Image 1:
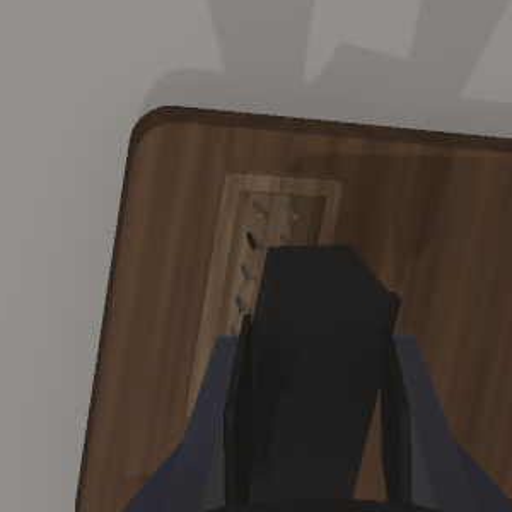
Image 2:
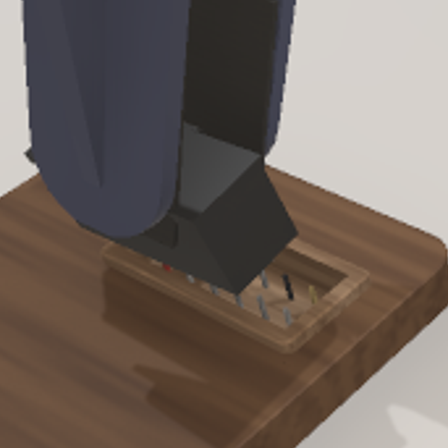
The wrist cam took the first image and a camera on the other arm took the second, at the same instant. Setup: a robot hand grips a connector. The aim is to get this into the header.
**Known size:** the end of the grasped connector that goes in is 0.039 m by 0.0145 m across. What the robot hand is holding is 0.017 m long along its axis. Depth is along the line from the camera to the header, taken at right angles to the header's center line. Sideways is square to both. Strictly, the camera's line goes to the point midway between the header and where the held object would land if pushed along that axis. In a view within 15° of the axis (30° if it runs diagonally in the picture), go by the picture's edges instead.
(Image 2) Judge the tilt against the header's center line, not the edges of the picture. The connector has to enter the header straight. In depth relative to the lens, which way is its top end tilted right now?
Toward the lens
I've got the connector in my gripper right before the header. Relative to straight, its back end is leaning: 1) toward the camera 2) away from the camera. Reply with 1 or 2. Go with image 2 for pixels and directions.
1
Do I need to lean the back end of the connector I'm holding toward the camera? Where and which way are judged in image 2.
No.
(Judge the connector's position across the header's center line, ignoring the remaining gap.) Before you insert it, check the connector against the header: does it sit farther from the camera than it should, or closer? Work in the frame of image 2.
Farther
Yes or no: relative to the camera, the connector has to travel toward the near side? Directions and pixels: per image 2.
Yes
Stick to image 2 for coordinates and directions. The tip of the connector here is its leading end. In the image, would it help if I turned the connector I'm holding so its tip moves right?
No
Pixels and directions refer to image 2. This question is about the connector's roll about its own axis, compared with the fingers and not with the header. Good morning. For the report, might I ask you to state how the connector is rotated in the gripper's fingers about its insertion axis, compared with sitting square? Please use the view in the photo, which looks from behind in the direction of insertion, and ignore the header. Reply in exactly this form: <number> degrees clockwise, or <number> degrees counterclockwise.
13 degrees clockwise
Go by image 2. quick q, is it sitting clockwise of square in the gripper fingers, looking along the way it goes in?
yes
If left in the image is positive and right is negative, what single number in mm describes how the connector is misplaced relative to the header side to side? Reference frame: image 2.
+5.3 mm
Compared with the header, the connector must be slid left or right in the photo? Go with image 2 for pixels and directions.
Right
